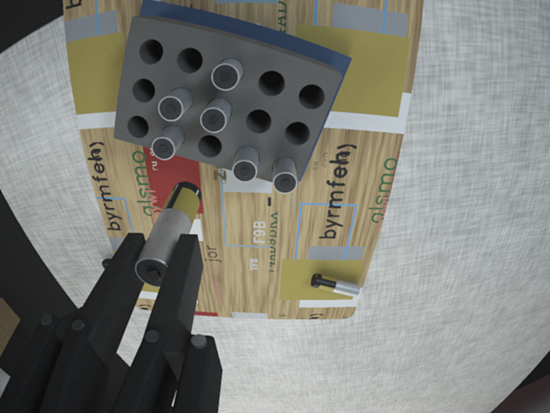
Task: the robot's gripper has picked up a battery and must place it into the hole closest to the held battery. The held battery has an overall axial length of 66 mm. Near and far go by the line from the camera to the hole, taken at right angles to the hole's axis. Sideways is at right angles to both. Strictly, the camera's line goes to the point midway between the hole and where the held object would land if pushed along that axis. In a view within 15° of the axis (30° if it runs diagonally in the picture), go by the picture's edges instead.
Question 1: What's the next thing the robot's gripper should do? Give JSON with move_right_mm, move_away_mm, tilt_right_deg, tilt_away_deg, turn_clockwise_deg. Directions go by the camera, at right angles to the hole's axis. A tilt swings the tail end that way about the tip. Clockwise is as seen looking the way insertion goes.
{"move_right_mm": 0.2, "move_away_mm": 0.0, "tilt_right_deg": 0, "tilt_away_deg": 0, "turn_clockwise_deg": 0}

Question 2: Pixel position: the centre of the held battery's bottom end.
(187, 194)

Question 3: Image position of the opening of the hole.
(209, 146)

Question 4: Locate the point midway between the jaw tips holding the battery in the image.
(165, 250)

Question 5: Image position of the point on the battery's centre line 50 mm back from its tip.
(163, 250)

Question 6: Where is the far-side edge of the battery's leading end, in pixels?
(182, 206)

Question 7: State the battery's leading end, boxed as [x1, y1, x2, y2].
[172, 181, 202, 207]

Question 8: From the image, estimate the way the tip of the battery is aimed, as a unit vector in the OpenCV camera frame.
[0.00, -0.54, 0.84]

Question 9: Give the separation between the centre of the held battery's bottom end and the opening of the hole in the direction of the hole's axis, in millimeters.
74 mm

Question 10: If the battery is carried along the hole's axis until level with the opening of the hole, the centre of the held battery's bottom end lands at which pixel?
(209, 146)
